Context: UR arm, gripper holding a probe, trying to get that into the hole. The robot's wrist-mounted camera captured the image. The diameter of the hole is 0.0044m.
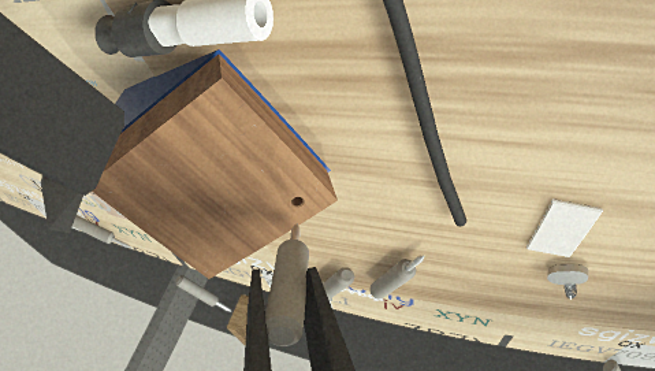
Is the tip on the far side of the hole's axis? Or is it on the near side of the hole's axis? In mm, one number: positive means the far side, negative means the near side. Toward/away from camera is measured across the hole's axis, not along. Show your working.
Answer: Tip at (296, 223), hole at (297, 202)
Gap along the axis ≈ 2.9 mm
Pushed straight in, it lands at (295, 218)
Its miss has a component of 14.9 px to the far side
Scale that way ≈ 1.97 px/mm
Offset = 14.9 / 1.97 = 7.6 mm
Final answer: 7.6
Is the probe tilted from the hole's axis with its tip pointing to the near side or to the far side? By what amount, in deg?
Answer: 19° to the far side
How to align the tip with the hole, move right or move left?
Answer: right
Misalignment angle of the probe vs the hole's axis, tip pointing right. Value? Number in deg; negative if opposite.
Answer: 9
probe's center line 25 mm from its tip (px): (292, 259)
